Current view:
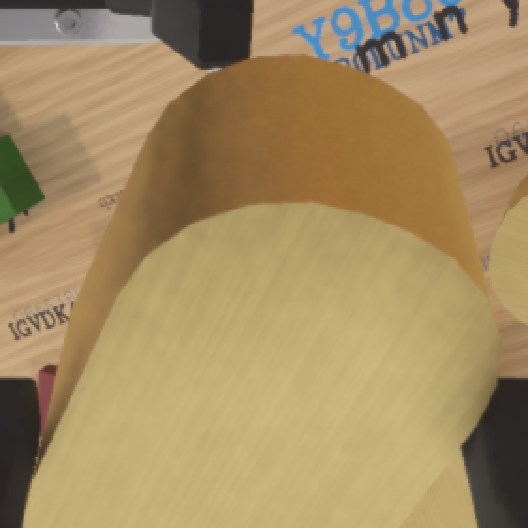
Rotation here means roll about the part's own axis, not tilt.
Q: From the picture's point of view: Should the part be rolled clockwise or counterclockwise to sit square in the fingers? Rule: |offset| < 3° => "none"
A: Counterclockwise
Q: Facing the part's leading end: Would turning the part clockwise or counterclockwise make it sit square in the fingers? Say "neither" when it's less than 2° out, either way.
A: Clockwise
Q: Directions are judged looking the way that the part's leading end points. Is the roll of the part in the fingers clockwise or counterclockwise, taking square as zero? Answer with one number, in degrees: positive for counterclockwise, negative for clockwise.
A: -24.0
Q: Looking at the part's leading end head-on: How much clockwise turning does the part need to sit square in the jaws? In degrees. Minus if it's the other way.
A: 24.0
